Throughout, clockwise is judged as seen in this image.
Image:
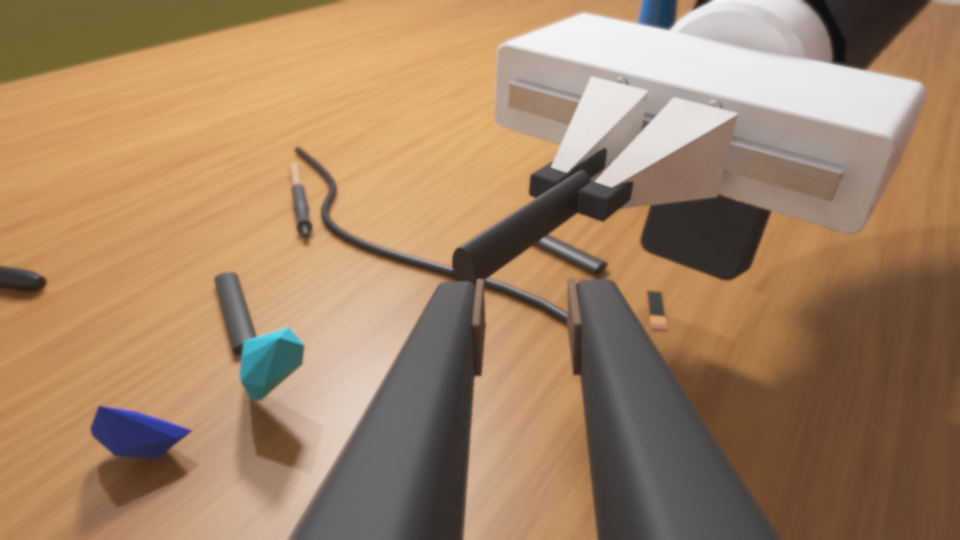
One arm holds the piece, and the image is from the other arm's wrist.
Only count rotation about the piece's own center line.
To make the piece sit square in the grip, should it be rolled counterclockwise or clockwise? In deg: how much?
clockwise, 12 degrees
